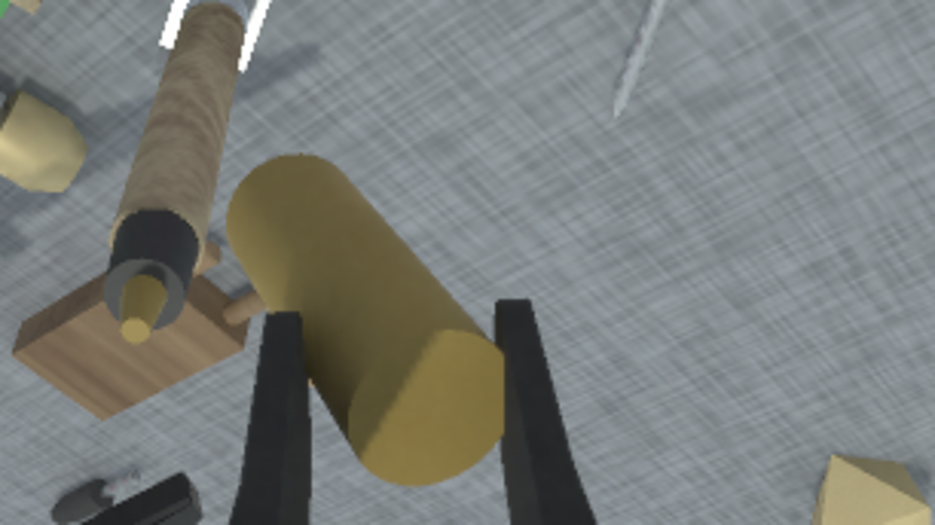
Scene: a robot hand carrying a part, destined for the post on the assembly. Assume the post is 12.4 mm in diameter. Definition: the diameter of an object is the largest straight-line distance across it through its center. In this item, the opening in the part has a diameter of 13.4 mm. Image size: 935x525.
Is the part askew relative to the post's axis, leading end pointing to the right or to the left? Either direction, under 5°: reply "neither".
left
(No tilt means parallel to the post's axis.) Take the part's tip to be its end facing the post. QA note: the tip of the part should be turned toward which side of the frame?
Right
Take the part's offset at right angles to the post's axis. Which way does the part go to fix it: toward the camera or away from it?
Away from the camera, 21 mm.
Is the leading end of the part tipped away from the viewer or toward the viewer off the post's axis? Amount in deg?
6° away
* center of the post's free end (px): [135, 330]
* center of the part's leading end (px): [291, 216]
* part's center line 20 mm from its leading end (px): [341, 285]
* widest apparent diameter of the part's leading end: 136 px
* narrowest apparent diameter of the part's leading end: 120 px
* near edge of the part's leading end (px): [301, 152]
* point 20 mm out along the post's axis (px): [114, 418]
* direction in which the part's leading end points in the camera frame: [-0.33, -0.44, 0.84]
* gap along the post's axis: 3 mm
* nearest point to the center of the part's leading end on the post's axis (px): [132, 341]
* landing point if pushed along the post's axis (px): [291, 207]
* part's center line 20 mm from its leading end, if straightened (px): [285, 297]
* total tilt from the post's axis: 18°
